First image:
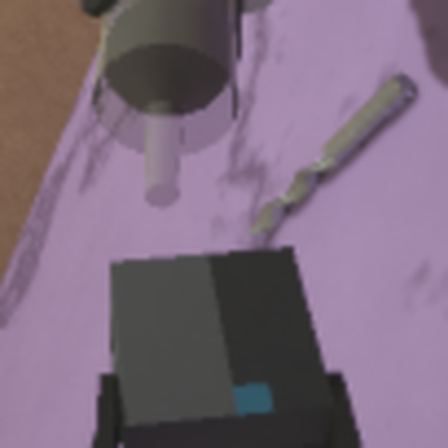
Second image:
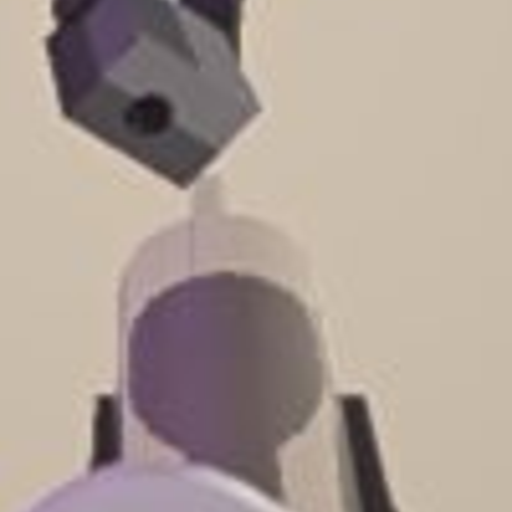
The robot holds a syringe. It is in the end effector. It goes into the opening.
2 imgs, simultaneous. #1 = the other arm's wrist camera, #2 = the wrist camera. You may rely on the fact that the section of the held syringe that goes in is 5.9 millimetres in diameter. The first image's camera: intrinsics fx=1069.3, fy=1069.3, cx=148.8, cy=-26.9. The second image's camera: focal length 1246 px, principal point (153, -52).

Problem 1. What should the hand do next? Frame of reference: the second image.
Tilt the syringe's tail end 10° to the right and 5° further from the camera, pivoting on its tip. Move the syringe 0.43 cm to the left and 0.31 cm nearer to the camera. Then slide it straight in.

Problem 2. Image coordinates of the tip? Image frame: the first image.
(160, 195)

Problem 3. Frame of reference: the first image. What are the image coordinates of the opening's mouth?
(211, 296)

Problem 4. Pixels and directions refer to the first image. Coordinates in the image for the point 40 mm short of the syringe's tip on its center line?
(168, 34)

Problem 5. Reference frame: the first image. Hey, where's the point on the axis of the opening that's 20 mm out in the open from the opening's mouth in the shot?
(189, 182)

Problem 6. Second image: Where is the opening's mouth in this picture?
(149, 115)

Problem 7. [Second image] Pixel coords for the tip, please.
(209, 188)

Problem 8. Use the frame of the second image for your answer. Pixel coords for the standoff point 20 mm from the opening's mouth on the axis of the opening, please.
(179, 200)

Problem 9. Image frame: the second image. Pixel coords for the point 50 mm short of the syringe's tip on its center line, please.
(234, 493)

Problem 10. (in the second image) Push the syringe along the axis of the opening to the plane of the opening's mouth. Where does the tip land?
(183, 121)

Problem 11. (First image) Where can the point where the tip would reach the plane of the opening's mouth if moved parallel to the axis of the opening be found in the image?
(175, 290)
